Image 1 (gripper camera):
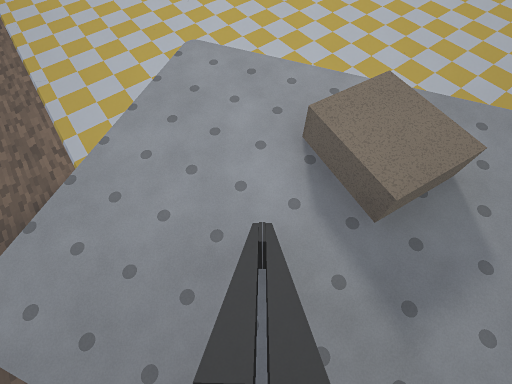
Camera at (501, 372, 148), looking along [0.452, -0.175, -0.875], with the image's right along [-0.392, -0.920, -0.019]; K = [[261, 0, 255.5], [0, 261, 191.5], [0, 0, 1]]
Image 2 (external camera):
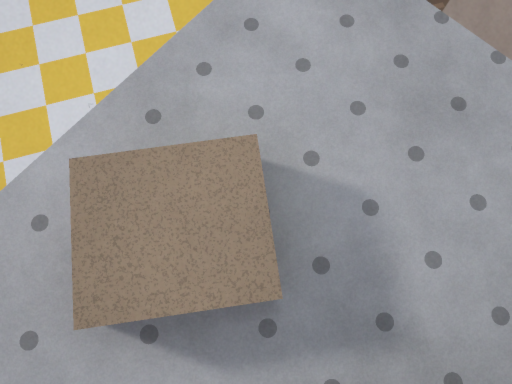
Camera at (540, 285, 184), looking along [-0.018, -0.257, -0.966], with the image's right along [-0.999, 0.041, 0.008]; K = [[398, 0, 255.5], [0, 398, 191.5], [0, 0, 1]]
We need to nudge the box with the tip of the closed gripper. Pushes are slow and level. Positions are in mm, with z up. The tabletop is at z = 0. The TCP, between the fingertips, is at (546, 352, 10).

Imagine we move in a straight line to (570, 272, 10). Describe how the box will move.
It slides along with almost no turn.

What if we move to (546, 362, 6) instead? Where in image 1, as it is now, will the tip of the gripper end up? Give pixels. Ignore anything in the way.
(245, 243)

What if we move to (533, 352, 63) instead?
(277, 215)

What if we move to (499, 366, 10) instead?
(275, 334)

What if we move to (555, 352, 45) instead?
(254, 189)

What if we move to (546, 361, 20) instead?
(246, 234)
